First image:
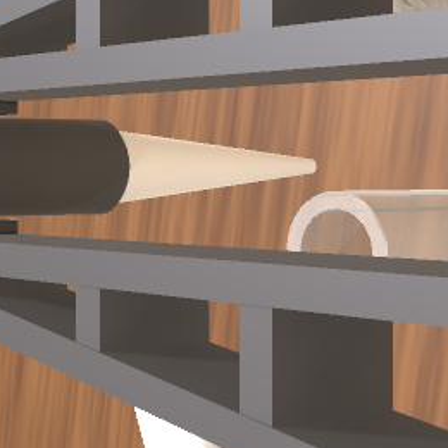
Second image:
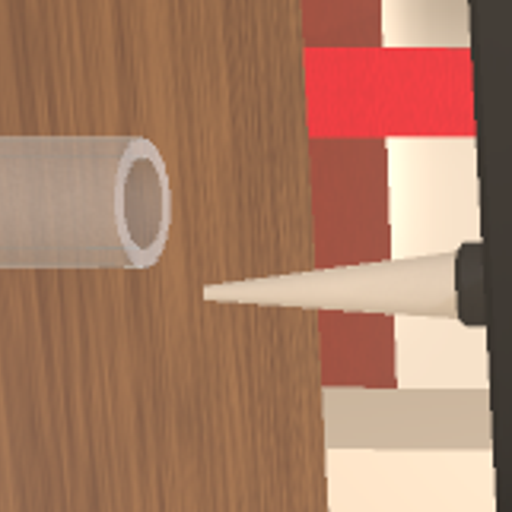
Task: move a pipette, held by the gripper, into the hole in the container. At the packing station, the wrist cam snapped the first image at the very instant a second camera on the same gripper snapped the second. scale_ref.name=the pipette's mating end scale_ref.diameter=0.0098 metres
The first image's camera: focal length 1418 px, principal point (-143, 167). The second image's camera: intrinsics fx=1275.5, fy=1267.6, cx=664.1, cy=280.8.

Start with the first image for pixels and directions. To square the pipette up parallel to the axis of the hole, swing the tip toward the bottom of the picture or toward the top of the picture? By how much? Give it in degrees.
0°
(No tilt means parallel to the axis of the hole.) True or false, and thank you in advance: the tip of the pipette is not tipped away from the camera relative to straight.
True
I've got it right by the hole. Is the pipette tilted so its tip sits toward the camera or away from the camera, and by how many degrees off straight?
Tip toward the camera, 6°
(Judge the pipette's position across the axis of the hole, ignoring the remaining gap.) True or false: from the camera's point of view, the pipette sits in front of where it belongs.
True
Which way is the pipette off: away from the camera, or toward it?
toward
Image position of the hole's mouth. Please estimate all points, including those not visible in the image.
(335, 253)
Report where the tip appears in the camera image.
(311, 166)
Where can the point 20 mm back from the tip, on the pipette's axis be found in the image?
(199, 166)
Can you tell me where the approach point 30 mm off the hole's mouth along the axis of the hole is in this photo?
(185, 260)
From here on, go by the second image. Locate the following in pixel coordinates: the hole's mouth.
(143, 203)
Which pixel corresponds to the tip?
(204, 293)
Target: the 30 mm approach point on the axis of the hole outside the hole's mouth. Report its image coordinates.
(358, 204)
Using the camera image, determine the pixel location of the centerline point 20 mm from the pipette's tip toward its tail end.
(349, 288)
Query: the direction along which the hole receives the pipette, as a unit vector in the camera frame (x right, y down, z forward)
[-1.00, -0.01, 0.02]
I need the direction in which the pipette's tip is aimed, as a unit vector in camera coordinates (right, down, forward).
[-1.00, 0.03, -0.08]
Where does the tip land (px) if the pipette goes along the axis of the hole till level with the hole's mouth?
(151, 292)
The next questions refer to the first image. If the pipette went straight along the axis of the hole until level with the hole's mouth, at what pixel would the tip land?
(347, 166)
